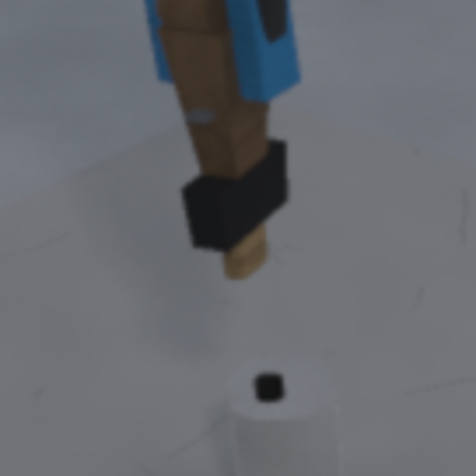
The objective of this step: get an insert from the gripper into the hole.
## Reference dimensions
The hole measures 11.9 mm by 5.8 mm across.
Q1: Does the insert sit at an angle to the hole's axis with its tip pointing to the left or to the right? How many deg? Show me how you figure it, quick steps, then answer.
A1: Tip at (246, 267)
50 mm back along its center line: (215, 15)
If it were straight, that would be at (219, 14)
The difference has a component of 3.7 px to the left
At about 5.76 px/mm, that's 3.7 / 5.76 = 0.6 mm
Its back end leans asin(0.6 / 50) = 1° that way, so its tip points to the right
Answer: right, 1°
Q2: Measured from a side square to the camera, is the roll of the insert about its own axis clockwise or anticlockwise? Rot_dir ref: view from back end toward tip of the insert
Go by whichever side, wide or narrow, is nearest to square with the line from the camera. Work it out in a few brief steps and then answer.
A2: Across its tip, its midline runs from (235, 265) to (258, 268)
Square to the camera, that would run from (233, 268) to (259, 265)
So it's rolled about 33° clockwise
Answer: clockwise
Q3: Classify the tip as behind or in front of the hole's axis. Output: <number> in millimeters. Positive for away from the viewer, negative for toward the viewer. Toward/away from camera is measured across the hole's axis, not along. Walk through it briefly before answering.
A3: Tip at (246, 267), hole at (269, 387)
Gap along the axis ≈ 28.8 mm
Pushed straight in, it lands at (261, 399)
Its miss has a component of 10.7 px toward the viewer
Scale that way ≈ 2.63 px/mm
Offset = 10.7 / 2.63 = 4.1 mm
Answer: -4.1
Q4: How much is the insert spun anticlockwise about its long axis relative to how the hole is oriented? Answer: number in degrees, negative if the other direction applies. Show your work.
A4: Across its tip, its midline runs from (235, 265) to (258, 268)
Matched to the hole, that would run from (233, 268) to (259, 265)
So it's rolled about 34° clockwise
Answer: -34
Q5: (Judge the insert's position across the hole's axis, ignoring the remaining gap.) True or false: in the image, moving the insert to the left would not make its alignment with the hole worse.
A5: False
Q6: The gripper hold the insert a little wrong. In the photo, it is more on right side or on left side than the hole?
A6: Left side
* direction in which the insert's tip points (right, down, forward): [0.04, 0.88, 0.47]
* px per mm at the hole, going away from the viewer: 2.6
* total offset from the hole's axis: 4.4 mm
